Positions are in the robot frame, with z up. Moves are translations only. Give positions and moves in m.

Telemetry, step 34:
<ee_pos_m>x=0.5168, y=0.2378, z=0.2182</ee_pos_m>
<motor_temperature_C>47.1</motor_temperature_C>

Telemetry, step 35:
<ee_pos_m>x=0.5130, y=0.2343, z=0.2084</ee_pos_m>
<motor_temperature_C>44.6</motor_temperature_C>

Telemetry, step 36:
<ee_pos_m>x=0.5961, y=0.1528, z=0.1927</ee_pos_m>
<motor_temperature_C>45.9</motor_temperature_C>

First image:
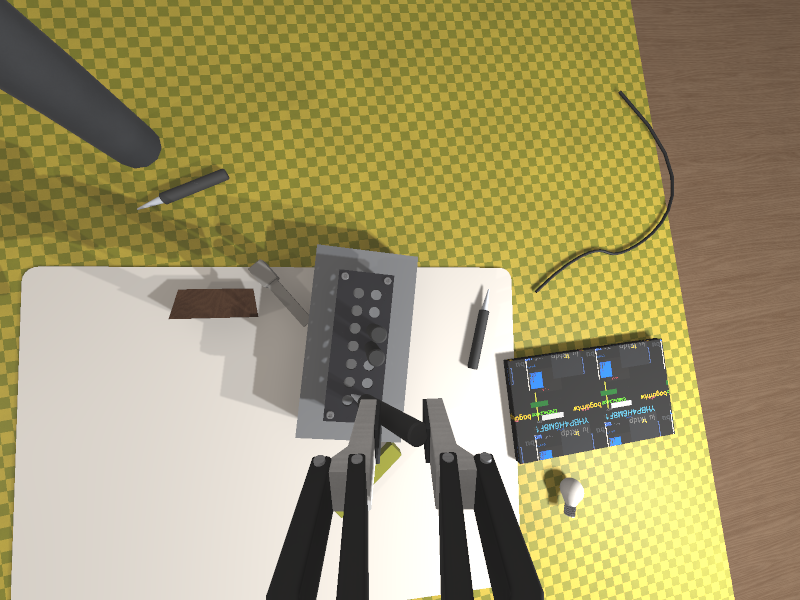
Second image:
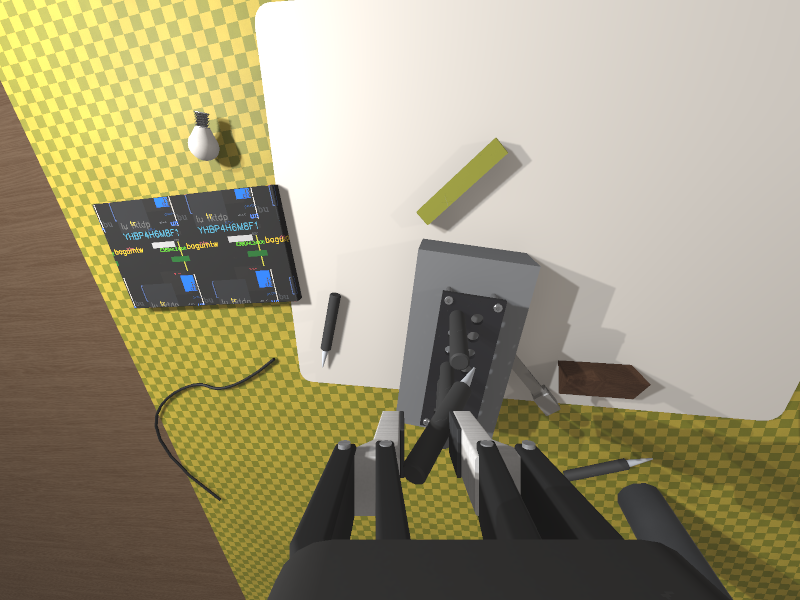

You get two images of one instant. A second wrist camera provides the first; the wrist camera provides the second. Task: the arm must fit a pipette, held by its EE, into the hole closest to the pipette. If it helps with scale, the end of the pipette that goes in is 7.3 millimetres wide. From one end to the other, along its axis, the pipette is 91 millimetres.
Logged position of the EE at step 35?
x=0.5130, y=0.2343, z=0.2084
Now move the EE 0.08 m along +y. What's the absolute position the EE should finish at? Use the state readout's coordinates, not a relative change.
x=0.5961, y=0.2328, z=0.1927
